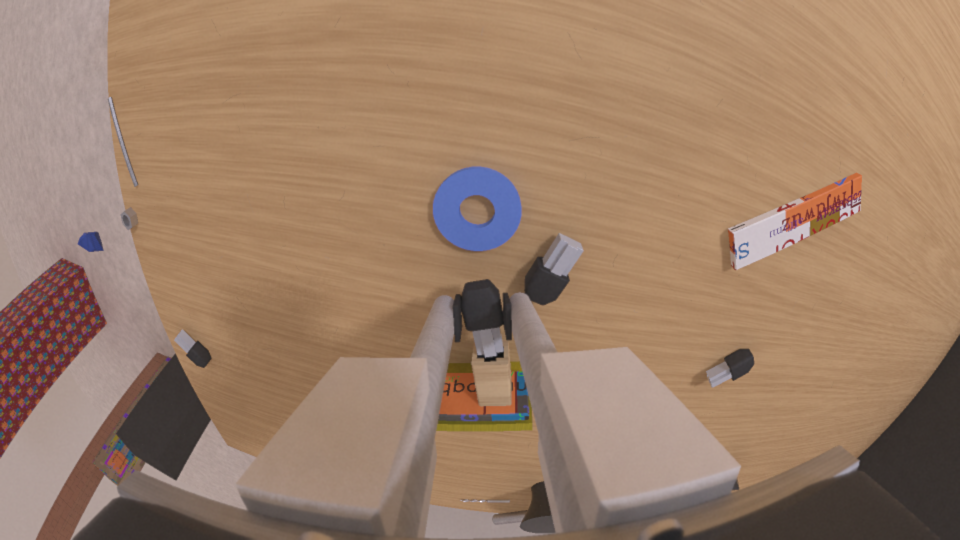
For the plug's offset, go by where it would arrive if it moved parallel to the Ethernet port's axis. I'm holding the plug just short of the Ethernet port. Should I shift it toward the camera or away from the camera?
I should shift it toward the camera.
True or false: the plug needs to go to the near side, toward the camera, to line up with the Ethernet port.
True
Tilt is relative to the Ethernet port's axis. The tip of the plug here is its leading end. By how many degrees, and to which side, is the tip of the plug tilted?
4° to the right
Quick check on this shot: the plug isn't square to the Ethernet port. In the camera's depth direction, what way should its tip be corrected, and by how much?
Away from the camera, 7°
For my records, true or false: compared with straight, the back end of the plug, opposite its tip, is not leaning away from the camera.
False
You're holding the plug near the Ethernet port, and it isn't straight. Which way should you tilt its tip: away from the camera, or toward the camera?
away
